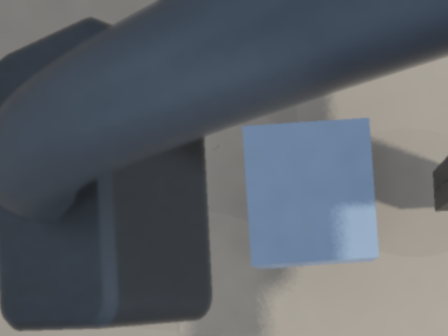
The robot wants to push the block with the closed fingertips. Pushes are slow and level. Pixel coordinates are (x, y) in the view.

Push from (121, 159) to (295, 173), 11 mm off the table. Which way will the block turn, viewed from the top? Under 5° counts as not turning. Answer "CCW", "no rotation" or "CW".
CW
